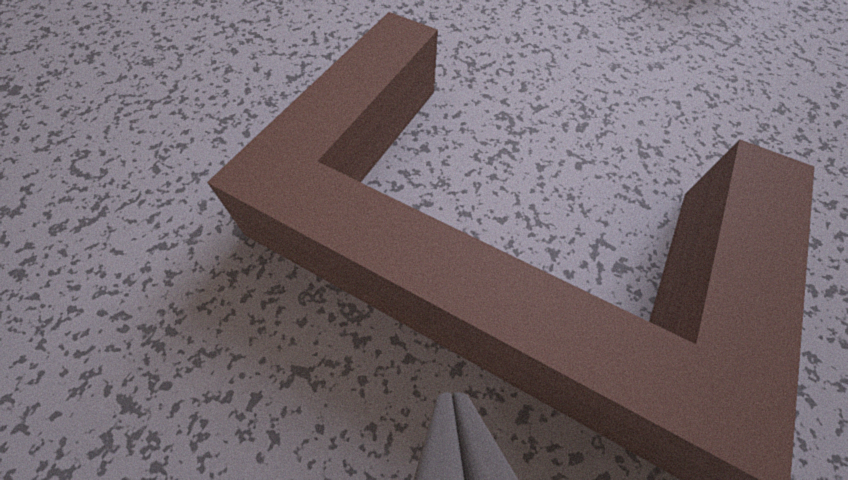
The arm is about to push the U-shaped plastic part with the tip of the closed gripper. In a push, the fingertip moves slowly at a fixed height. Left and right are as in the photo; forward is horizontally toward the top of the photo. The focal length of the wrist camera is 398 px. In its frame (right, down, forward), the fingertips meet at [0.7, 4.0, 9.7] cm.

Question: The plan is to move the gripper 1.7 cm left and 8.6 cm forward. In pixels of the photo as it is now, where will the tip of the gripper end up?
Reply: [394, 141]

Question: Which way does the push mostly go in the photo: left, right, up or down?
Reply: up

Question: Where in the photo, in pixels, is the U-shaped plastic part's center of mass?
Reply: [495, 233]

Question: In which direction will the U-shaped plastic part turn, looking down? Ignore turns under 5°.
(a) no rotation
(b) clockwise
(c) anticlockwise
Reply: b

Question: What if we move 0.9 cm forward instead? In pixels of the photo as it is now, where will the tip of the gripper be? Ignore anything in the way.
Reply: [450, 365]

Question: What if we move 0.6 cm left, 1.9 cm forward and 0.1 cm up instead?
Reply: [426, 325]
